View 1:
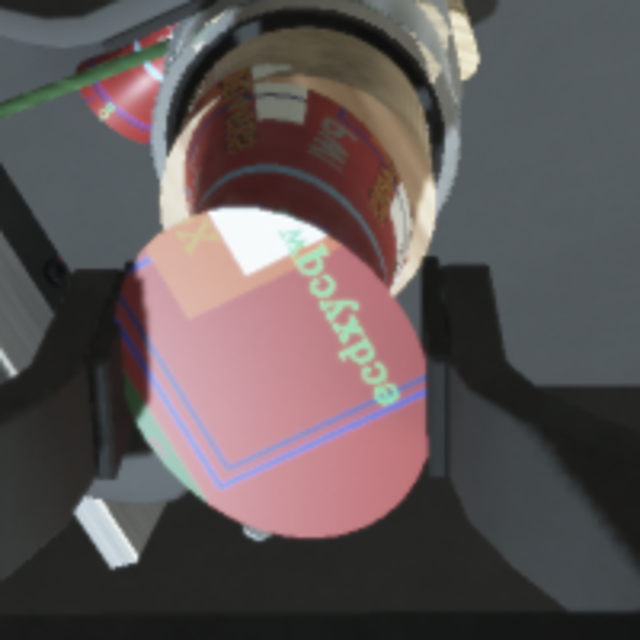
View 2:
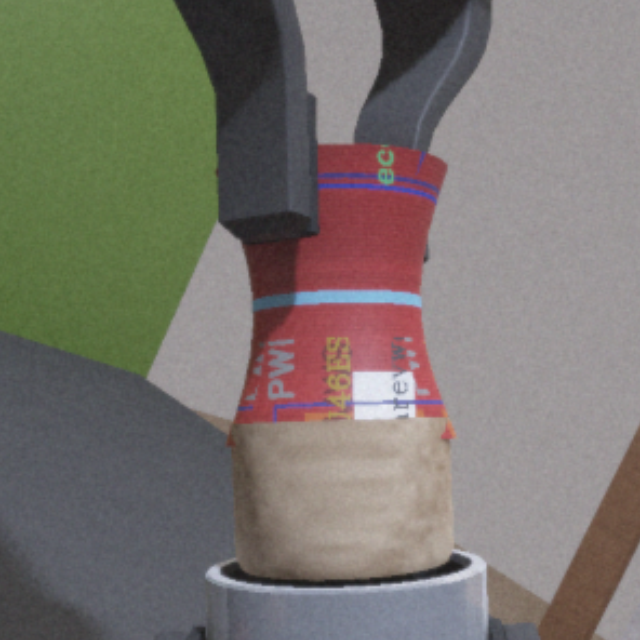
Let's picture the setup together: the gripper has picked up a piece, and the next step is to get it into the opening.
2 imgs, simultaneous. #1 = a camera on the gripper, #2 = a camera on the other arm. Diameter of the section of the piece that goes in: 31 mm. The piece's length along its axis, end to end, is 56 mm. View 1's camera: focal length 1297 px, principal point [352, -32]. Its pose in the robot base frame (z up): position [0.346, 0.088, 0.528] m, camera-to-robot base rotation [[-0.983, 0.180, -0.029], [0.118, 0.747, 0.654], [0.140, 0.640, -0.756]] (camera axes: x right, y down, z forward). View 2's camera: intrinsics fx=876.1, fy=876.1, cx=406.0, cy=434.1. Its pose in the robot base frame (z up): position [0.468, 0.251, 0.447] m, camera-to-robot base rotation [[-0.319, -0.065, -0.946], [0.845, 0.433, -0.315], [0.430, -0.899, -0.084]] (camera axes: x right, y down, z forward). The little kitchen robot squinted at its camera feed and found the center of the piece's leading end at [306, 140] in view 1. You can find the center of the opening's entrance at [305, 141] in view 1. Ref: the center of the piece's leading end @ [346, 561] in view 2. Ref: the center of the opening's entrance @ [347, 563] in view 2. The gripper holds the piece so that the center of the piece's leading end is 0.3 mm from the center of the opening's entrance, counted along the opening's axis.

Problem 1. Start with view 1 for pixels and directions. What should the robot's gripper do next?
It's lined up and straight, so slide it straight in.
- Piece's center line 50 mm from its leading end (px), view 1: [279, 344]
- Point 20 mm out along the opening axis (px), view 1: [296, 208]
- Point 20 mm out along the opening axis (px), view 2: [343, 424]
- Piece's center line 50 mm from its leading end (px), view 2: [333, 212]
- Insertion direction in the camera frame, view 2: [0.03, 1.00, 0.02]
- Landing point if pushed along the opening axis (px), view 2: [346, 563]
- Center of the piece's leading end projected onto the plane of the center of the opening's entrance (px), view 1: [306, 139]
